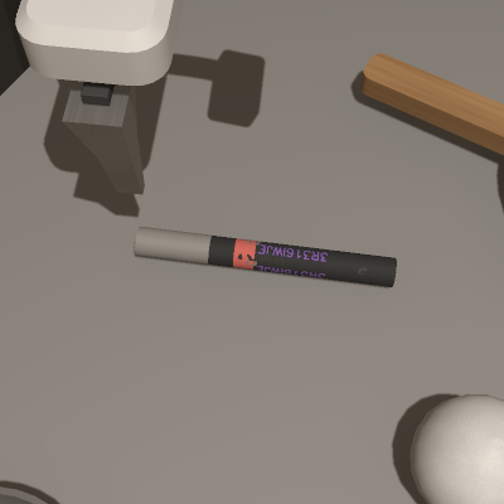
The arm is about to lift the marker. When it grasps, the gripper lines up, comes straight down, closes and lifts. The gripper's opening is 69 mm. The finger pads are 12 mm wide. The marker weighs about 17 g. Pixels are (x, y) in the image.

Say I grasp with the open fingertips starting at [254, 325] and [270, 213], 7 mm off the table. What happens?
It's held firmly, and lifts cleanly.
